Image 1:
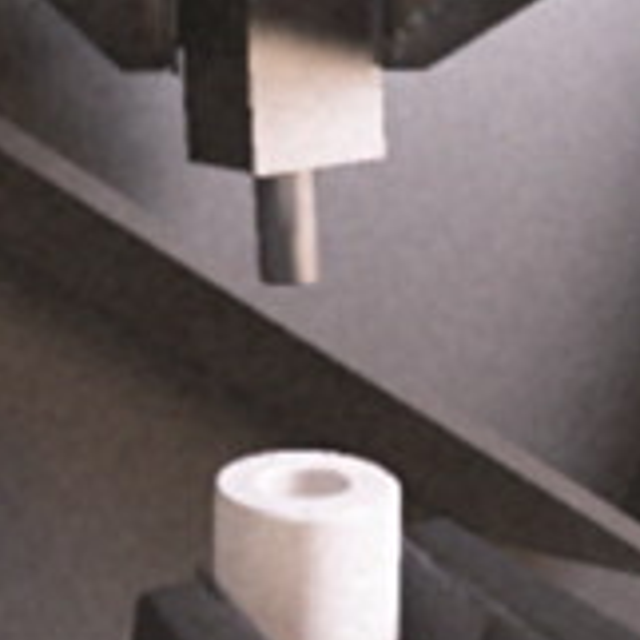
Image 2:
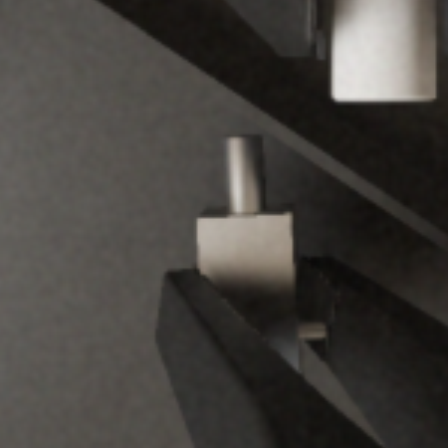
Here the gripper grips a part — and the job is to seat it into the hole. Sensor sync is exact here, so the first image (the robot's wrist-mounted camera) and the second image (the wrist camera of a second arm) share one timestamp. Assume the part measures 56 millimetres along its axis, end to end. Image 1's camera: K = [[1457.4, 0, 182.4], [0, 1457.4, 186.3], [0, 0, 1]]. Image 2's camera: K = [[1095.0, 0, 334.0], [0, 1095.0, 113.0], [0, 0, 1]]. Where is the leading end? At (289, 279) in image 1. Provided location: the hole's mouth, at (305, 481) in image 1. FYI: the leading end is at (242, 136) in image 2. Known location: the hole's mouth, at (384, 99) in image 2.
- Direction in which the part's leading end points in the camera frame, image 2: [-0.05, -1.00, -0.05]
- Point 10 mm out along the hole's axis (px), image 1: (307, 369)
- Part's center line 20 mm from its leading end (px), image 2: (248, 241)
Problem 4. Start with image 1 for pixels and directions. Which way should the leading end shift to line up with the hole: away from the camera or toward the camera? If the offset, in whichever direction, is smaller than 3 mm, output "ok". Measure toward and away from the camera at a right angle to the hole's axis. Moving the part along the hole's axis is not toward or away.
Toward
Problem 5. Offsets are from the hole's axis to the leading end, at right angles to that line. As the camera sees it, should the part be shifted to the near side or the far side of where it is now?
the near side
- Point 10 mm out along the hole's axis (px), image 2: (384, 164)
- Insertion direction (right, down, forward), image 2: [0.00, -1.00, -0.03]
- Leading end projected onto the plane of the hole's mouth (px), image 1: (289, 342)
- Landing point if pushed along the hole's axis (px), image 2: (242, 96)
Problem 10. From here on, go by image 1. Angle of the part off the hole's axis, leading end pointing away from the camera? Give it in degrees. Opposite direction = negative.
0.6
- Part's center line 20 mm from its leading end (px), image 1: (281, 108)
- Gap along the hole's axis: 7.6 mm
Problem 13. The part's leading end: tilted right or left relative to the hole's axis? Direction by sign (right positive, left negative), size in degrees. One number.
3.4
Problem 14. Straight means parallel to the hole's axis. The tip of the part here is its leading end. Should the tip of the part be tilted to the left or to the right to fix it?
The tip should be tilted to the left.
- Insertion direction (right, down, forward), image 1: [0.00, 0.99, 0.15]
